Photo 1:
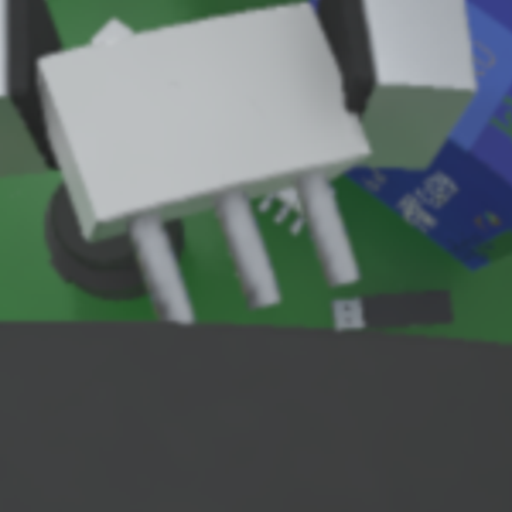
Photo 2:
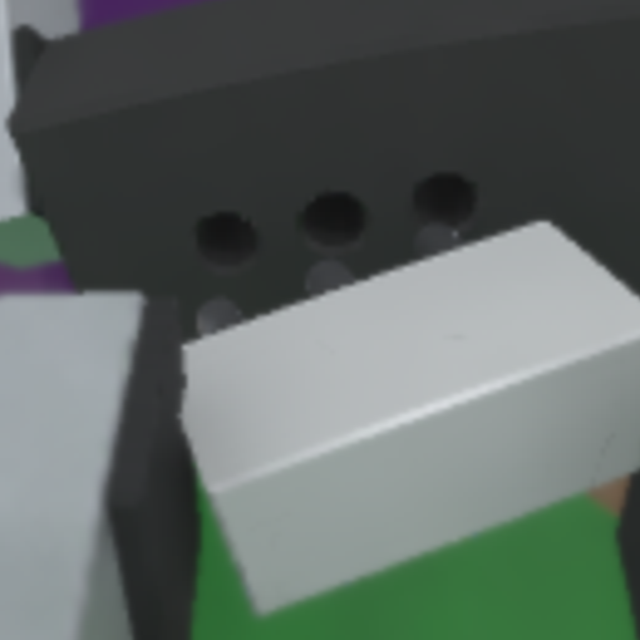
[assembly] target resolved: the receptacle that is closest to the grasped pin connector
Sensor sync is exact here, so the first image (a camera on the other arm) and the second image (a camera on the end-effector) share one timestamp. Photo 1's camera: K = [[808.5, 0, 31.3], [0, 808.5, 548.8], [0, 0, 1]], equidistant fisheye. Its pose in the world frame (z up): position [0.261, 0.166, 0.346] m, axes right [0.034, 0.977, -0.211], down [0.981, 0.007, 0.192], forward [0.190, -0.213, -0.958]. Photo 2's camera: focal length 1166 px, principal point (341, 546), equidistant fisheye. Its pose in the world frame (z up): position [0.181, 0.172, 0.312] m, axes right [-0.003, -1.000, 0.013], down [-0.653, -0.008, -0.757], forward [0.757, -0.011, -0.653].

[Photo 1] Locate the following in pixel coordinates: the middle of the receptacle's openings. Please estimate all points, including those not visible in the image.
(263, 354)
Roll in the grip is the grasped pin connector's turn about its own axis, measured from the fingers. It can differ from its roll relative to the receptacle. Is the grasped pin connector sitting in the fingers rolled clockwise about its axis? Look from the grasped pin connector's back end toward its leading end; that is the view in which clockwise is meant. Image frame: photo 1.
no
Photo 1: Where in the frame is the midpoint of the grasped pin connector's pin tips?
(265, 305)
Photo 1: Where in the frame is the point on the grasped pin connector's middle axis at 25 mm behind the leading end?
(170, 47)
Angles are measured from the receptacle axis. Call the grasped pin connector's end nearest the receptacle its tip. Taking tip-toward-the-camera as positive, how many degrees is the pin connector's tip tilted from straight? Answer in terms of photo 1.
-11.7 degrees
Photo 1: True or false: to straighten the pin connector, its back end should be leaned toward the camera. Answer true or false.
false
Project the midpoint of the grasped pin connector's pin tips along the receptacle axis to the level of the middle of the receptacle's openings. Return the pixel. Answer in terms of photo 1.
(267, 357)
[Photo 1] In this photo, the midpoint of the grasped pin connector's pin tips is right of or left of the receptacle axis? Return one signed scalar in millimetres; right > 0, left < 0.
0.3
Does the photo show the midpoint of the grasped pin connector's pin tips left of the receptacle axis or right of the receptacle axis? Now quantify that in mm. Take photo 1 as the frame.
right, 0.3 mm
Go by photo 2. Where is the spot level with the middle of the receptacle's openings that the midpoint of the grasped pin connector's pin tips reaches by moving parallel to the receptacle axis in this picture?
(327, 244)
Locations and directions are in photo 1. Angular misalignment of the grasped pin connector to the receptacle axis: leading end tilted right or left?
right
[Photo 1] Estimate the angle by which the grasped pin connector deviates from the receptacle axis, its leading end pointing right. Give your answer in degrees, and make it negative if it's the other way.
15.3
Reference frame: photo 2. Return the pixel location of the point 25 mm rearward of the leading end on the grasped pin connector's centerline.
(459, 470)
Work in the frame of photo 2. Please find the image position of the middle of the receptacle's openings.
(334, 223)
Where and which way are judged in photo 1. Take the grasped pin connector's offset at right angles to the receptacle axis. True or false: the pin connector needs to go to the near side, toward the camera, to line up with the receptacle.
True
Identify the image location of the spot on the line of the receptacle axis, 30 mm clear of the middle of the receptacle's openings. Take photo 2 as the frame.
(332, 529)
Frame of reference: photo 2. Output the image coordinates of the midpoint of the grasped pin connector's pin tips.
(327, 280)
